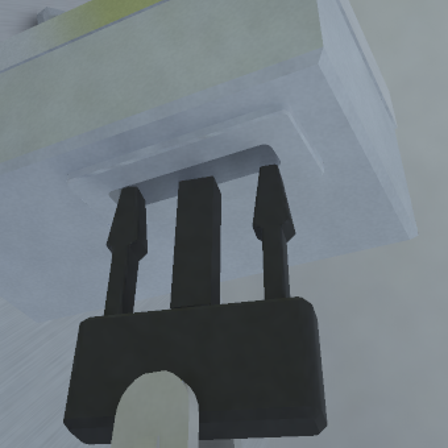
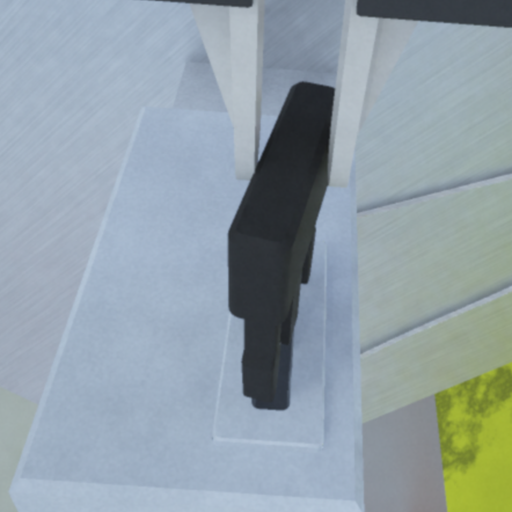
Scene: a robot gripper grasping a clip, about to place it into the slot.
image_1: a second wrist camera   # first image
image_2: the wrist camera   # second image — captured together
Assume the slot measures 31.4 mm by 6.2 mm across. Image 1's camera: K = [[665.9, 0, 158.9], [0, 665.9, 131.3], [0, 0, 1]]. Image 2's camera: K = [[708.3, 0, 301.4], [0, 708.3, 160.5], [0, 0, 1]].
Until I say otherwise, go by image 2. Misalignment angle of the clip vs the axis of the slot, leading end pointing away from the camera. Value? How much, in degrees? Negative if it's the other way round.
0
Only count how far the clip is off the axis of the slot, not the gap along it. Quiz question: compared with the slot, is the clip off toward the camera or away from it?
Toward it
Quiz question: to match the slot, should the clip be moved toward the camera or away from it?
Away from it
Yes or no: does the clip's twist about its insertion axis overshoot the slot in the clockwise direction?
Yes
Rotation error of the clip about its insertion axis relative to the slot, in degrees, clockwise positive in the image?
+11
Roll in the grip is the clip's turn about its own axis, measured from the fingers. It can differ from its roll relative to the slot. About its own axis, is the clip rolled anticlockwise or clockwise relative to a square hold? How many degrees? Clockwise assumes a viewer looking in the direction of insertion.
clockwise, 11°
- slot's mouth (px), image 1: (191, 179)
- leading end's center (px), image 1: (200, 185)
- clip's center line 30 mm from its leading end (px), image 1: (193, 355)
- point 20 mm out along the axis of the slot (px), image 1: (185, 281)
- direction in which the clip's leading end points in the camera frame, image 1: [0.07, -0.73, 0.68]
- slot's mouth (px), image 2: (276, 326)
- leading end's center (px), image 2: (279, 329)
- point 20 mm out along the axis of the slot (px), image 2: (281, 251)
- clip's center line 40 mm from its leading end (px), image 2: (291, 152)
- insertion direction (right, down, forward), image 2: [-0.06, 0.75, 0.66]
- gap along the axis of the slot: 2.4 mm
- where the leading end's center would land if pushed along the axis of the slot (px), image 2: (278, 337)
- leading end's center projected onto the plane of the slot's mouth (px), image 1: (200, 174)
